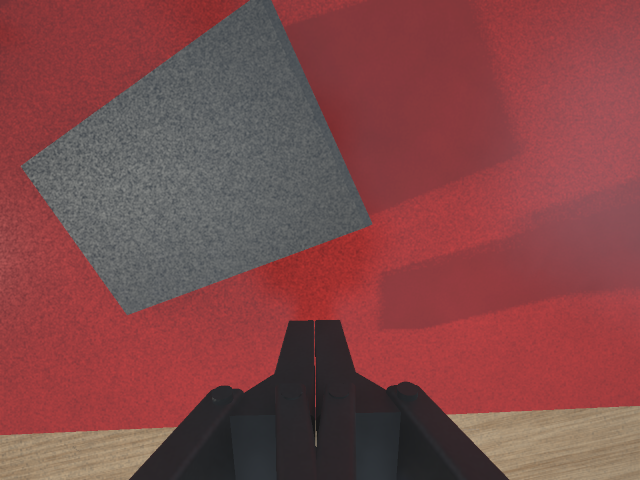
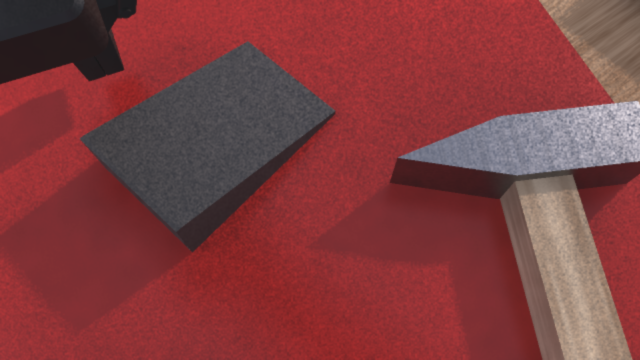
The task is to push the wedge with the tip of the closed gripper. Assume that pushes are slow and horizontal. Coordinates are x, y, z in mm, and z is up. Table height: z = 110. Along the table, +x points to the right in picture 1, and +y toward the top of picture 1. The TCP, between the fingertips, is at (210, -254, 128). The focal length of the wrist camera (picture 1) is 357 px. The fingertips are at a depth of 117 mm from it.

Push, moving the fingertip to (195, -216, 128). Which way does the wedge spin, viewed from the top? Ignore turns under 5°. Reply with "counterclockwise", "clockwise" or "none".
none

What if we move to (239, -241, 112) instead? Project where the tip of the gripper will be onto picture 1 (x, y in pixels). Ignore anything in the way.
(394, 293)
